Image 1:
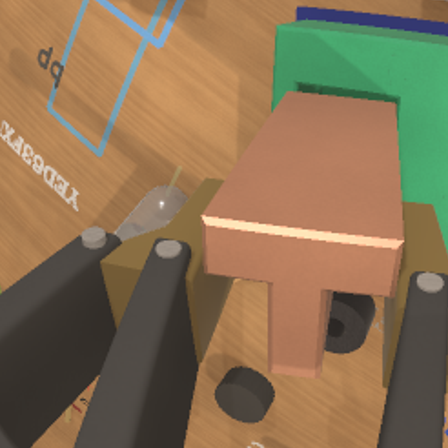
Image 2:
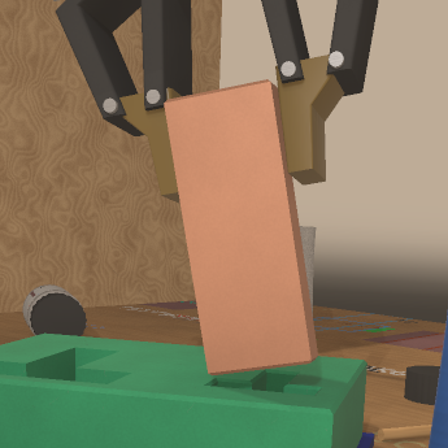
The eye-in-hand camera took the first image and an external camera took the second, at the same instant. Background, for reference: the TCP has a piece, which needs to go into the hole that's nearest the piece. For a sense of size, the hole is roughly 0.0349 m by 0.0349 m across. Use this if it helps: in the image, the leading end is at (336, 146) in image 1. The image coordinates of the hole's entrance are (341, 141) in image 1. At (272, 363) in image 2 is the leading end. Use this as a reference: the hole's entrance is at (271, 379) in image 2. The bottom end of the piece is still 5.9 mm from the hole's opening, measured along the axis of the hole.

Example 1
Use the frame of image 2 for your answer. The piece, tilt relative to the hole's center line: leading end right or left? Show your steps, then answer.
Leading end at (272, 363)
50 mm back along its center line: (249, 215)
If it were straight, that would be at (279, 213)
The difference has a component of 29.6 px left
At about 3.03 px/mm, that's 29.6 / 3.03 = 9.8 mm
Its rear end leans asin(9.8 / 50) = 11° that way, so its leading end points right
So: right
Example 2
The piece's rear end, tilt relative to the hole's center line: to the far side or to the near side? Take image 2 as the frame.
far side
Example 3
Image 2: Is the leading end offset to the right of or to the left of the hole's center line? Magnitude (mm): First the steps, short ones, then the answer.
Leading end at (272, 363), hole at (271, 379)
Gap along the axis ≈ 5.9 mm
Pushed straight in, it lands at (271, 379)
Its miss has a component of 0.0 px left
Scale that way ≈ 2.92 px/mm
Offset = 0.0 / 2.92 = 0.0 mm
So: 0.0 mm
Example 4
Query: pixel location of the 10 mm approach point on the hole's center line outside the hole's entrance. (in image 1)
(332, 150)
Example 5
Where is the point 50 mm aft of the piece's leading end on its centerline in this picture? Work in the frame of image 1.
(318, 217)
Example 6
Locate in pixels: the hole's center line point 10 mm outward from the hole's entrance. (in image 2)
(272, 351)
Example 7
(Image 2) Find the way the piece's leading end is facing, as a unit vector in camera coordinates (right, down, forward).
[0.15, 0.98, 0.13]
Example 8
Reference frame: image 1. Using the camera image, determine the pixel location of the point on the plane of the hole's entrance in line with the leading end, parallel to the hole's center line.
(341, 141)
